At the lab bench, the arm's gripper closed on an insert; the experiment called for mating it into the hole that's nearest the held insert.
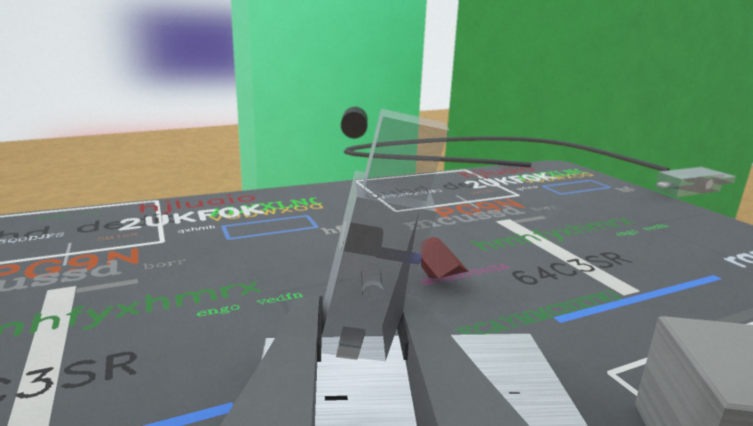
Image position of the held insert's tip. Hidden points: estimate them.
(346, 356)

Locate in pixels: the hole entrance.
(336, 398)

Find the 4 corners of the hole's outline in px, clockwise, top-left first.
(324, 395), (347, 395), (347, 400), (324, 400)

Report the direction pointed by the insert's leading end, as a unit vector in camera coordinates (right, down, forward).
[-0.24, 0.86, 0.46]

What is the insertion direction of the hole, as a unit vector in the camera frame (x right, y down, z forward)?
[-0.04, 0.94, 0.35]

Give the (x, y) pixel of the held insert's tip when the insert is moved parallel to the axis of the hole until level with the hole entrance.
(345, 395)

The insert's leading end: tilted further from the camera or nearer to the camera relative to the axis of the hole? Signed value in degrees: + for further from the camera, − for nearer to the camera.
8

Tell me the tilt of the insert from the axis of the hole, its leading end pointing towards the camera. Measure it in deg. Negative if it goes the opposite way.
-8

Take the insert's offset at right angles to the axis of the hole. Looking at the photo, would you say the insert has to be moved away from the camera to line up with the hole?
No

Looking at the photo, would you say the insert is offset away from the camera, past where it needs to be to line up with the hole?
Yes

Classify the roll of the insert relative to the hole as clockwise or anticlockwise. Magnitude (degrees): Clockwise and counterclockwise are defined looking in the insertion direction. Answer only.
0°

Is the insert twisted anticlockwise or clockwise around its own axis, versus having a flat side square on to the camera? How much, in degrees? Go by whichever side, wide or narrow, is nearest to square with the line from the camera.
Anticlockwise, 12°

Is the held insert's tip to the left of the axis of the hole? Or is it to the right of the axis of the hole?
Right

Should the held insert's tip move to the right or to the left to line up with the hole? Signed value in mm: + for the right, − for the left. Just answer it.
-2.4
